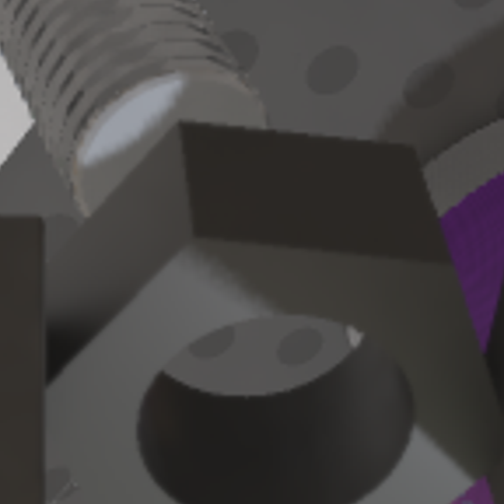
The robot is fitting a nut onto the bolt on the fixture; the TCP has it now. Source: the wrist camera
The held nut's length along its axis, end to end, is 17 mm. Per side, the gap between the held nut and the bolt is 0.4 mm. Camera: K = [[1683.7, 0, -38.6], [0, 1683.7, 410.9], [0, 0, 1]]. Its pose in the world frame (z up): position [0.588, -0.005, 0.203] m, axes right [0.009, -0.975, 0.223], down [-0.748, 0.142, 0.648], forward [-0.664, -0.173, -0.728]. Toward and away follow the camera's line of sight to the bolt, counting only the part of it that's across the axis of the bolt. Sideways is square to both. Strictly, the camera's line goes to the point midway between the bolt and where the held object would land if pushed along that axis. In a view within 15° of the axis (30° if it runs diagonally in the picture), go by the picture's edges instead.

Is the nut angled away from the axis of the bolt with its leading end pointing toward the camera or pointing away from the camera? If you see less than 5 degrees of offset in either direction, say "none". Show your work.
Leading end at (252, 298)
10 mm back along its center line: (265, 371)
If it were straight, that would be at (296, 374)
The difference has a component of 14.9 px toward the camera
At about 8.71 px/mm, that's 14.9 / 8.71 = 1.7 mm
Its tail end leans asin(1.7 / 10) = 10° that way, so its leading end points away from the camera
Answer: away
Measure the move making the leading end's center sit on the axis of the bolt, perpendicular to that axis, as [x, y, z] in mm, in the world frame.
[0.4, 0.2, 0.0]
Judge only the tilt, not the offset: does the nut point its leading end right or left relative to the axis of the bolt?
right
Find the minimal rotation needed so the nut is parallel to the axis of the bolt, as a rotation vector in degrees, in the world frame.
[15, -3, 0]
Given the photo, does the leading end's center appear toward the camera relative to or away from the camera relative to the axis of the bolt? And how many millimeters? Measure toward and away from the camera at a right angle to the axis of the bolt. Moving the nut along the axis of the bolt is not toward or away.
0.4 mm away
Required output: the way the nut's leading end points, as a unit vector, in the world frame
[-0.05, -0.26, -0.96]
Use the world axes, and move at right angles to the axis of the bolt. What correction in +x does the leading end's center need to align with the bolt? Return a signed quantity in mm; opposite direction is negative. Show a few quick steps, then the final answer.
Move right ≈ 0.0 mm, along [0.50, -0.87, 0.00]
Move away from the camera ≈ -0.4 mm, along [-0.87, -0.50, 0.00]
x: 0.0 × 0.5 + -0.4 × -0.87 = 0.3 mm
Answer: 0.3
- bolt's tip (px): (175, 166)
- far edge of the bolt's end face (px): (212, 229)
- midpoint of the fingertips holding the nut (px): (264, 324)
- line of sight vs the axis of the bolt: 39 degrees
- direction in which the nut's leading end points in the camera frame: [0.04, -0.63, 0.78]
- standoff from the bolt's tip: 19.9 mm
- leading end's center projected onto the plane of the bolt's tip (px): (177, 169)
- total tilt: 15 degrees
